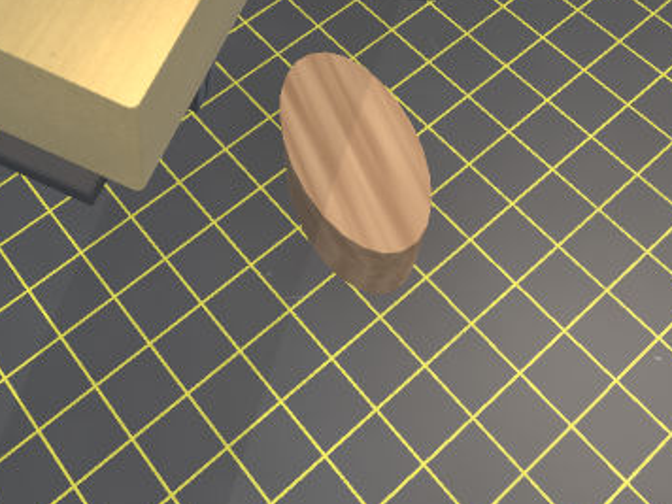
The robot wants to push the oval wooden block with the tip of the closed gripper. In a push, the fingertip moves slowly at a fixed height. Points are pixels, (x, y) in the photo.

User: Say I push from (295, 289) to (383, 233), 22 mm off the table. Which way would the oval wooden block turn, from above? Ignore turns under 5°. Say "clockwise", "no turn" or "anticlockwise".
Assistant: anticlockwise
